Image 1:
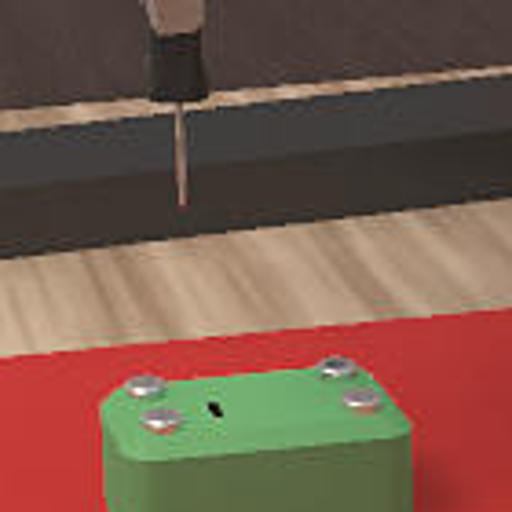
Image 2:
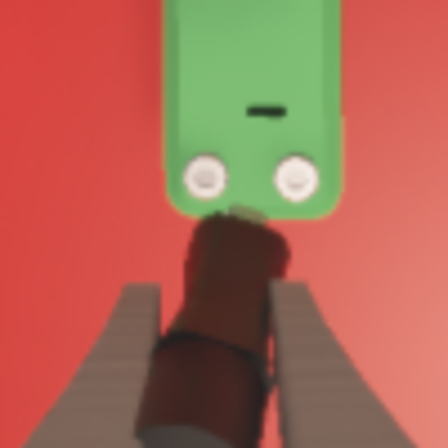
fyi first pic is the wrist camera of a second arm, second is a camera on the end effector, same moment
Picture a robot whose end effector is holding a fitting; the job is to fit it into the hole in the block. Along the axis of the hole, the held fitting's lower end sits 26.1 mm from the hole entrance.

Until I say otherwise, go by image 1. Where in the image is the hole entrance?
(215, 409)

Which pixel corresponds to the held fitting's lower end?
(183, 204)

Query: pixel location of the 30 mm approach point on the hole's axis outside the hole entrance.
(206, 171)

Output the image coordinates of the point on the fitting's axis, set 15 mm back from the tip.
(178, 80)

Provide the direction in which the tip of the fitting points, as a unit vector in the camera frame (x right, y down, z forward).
[0.08, 0.96, 0.26]

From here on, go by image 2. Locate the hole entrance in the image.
(266, 111)

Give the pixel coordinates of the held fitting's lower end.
(249, 209)

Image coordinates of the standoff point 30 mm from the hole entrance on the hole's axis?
(246, 191)

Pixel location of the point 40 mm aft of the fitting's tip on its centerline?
(206, 390)

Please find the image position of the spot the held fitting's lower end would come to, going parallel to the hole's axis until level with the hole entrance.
(266, 137)

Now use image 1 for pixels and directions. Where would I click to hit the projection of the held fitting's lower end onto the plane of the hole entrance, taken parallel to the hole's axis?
(191, 411)

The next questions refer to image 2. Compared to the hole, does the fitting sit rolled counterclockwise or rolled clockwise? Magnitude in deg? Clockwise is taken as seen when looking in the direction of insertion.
Can't tell exactly from this view: somewhere between 38.0 deg clockwise and 8.0 deg clockwise. I'd look again from closer, or from another side.

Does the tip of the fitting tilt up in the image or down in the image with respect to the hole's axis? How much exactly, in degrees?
0.0 deg

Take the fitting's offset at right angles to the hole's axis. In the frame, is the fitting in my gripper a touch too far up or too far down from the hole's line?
down

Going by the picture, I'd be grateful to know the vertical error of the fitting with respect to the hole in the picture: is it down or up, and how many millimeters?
Down, 3 mm

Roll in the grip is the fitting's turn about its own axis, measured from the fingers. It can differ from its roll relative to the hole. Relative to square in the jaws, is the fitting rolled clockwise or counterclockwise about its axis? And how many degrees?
Can't tell exactly from this view: somewhere between 37.0 deg clockwise and 7.0 deg clockwise. A closer look or another angle would help.

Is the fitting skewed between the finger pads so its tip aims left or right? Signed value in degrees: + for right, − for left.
5.7
